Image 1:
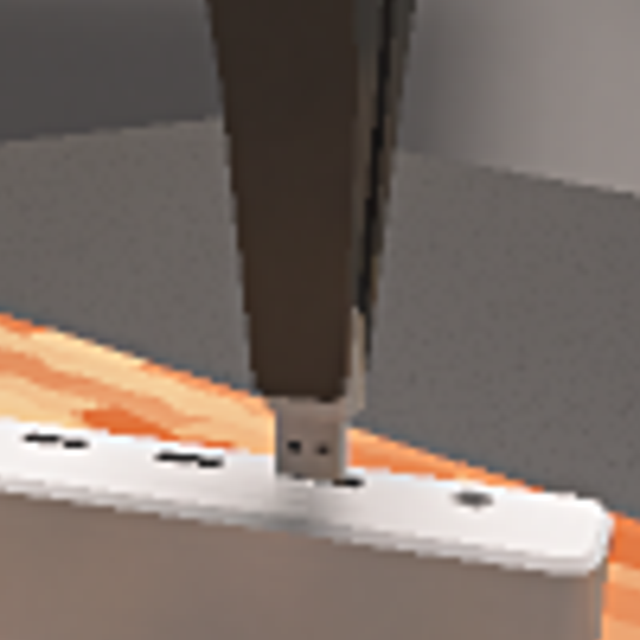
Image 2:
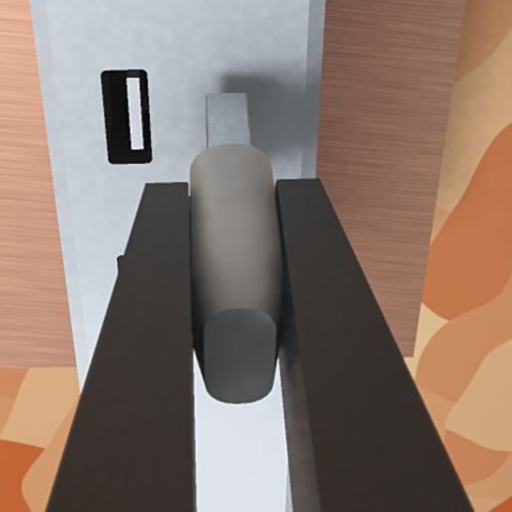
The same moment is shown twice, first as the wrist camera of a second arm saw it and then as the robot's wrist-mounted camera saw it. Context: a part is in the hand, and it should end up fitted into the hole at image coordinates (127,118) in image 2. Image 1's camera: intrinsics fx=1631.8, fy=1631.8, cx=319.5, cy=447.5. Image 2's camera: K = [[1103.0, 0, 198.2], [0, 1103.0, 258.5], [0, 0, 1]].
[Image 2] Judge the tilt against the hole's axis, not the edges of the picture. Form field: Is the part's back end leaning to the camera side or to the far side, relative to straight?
The back end leans 2° to the far side.

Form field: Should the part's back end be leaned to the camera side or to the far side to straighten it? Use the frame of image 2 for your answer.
The back end should be leaned 2° to the camera side.

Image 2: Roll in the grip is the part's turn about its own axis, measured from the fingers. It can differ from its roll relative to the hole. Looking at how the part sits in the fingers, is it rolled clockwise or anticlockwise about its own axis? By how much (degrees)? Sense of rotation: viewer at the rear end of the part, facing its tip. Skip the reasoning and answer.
0°
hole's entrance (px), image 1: [327, 478]
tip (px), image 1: [312, 475]
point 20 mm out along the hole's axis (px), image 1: [332, 373]
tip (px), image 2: [226, 137]
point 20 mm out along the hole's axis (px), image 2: [121, 226]
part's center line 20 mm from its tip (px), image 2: [233, 257]
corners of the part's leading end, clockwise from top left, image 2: [205, 92], [247, 91], [245, 179], [206, 180]
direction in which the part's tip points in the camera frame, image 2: [-0.02, -0.67, 0.74]
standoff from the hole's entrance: 5 mm
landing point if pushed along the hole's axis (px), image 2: [224, 115]
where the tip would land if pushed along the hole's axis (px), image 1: [311, 500]
